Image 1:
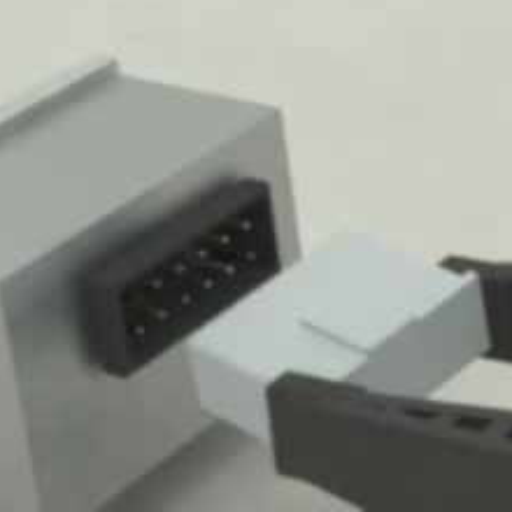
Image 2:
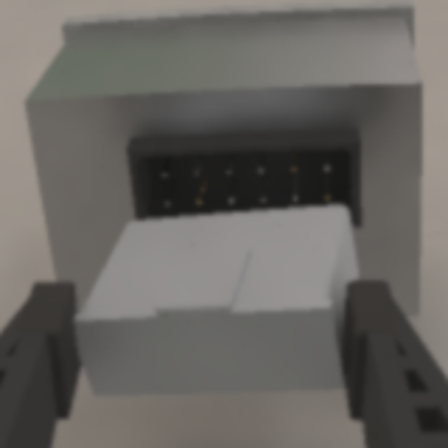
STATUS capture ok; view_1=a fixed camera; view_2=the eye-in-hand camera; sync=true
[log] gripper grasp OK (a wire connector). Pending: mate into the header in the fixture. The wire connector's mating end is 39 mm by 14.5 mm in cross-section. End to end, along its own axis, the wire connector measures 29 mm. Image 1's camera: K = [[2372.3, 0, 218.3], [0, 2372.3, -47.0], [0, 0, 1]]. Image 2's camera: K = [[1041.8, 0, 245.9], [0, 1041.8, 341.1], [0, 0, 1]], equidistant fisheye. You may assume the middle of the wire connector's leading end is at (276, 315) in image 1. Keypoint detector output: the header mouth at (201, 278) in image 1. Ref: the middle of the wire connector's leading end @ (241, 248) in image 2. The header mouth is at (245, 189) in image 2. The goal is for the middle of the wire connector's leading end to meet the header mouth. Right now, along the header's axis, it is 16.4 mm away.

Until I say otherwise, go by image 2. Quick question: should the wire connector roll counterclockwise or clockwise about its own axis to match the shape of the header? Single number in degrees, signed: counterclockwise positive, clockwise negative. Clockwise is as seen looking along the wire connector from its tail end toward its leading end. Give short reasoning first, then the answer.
Across its leading end, its midline runs from (135, 256) to (353, 241)
Matched to the header, that would run from (132, 244) to (354, 253)
So it's rolled about 7° counterclockwise
So: -7
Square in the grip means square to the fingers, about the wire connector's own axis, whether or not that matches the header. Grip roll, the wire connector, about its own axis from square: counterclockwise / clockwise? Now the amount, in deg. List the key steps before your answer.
Across its leading end, its midline runs from (135, 256) to (353, 241)
Square in the fingers, that would run from (132, 237) to (354, 260)
So it's rolled about 11° counterclockwise
So: counterclockwise, 11°
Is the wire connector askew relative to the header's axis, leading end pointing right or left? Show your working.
Leading end at (241, 248)
20 mm back along its center line: (217, 317)
If it were straight, that would be at (233, 311)
The difference has a component of 15.2 px left
At about 6.42 px/mm, that's 15.2 / 6.42 = 2.4 mm
Its tail end leans asin(2.4 / 20) = 7° that way, so its leading end points right
So: right
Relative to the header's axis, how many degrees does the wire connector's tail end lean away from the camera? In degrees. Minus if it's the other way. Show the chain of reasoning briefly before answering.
If it were straight, the wire connector would be seen about 29° from end-on
It's seen about 35° from end-on
Its tail end leans 35 - 29 = 6° away from the camera, so its leading end points toward the camera
So: +6
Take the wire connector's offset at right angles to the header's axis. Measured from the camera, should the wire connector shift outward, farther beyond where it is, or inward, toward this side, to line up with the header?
Inward
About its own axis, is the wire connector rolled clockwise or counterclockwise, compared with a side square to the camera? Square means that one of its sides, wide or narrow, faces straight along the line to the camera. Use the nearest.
counterclockwise
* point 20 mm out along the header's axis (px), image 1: (289, 303)
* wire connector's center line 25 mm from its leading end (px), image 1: (381, 366)
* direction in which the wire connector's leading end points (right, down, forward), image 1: [-0.67, -0.22, 0.71]
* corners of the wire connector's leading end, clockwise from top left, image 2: (125, 221), (347, 204), (359, 277), (145, 289)
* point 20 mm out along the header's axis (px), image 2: (238, 241)
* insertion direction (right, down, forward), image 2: [0.06, -0.56, 0.83]
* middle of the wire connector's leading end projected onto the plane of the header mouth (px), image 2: (247, 205)
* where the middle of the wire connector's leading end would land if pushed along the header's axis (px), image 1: (204, 295)
